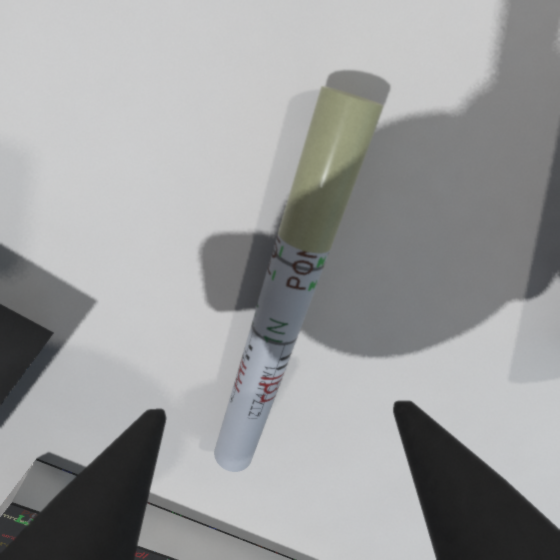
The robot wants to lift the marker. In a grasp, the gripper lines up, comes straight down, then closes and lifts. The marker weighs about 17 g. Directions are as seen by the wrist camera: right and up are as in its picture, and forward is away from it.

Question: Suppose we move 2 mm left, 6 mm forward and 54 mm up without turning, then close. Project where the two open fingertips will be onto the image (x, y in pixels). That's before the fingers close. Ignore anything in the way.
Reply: (163, 218) and (379, 212)

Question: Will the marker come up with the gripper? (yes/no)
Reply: yes

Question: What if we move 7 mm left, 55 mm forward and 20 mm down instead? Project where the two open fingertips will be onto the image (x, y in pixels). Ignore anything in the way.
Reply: (185, 419) and (337, 414)
